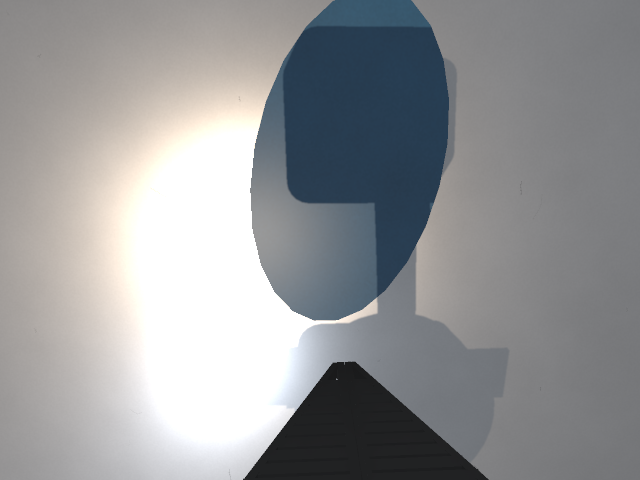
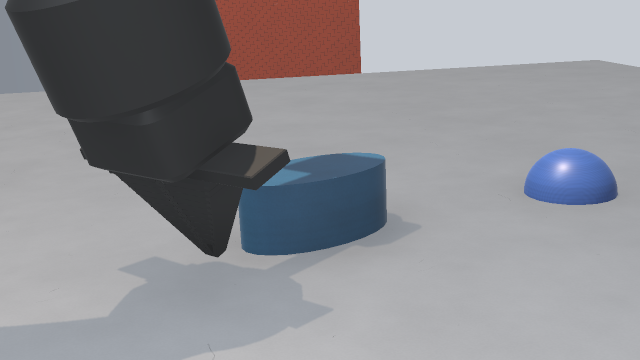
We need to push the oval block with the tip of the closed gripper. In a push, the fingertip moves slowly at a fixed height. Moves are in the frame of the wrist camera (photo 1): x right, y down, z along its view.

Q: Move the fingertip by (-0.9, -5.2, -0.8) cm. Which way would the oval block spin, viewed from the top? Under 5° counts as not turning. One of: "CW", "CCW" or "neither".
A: CW
